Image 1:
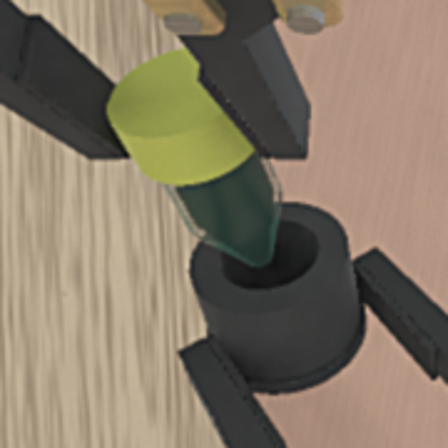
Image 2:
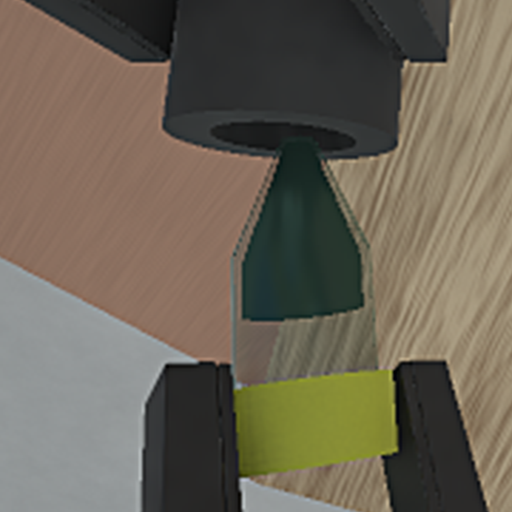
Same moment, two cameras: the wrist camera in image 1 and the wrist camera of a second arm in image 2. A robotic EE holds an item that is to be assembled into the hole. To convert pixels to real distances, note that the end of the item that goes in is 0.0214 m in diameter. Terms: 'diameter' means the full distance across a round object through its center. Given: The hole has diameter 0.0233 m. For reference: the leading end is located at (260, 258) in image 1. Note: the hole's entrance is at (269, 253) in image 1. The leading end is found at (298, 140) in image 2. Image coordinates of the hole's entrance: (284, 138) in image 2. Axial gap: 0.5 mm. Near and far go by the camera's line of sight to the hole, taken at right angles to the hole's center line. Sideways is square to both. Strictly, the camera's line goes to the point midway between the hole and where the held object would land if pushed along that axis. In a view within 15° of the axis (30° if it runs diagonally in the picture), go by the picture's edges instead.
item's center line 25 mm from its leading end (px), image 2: (303, 290)
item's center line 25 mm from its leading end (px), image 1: (224, 185)
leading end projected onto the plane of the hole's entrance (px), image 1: (261, 259)
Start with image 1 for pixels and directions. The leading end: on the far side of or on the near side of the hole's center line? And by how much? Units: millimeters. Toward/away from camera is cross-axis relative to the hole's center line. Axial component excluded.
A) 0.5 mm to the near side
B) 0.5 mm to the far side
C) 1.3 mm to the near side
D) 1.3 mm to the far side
C
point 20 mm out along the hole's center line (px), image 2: (273, 257)
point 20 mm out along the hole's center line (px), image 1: (252, 189)
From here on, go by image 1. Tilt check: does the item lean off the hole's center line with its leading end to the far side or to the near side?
far side
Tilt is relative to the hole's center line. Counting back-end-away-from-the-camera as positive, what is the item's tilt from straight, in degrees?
-5 degrees
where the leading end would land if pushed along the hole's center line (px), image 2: (298, 137)
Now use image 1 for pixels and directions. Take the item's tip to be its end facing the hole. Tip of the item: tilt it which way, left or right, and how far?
7° to the left
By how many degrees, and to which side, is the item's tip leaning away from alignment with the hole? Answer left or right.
7 degrees, right
